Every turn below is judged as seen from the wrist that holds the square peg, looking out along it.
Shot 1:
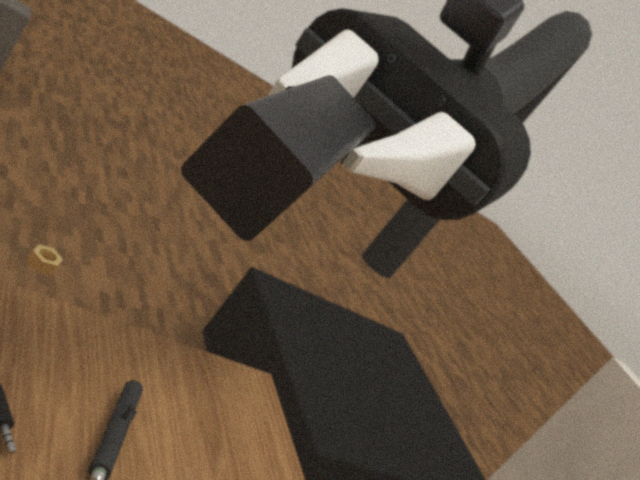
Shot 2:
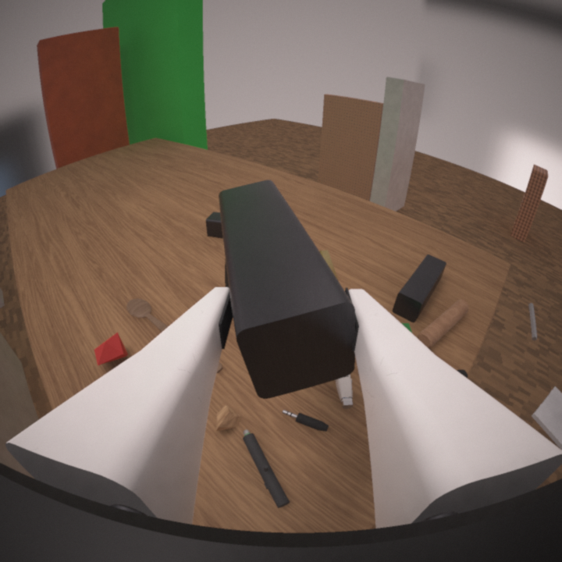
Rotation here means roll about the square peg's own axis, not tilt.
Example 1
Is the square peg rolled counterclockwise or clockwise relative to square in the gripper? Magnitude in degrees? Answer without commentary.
counterclockwise, 9.1 degrees
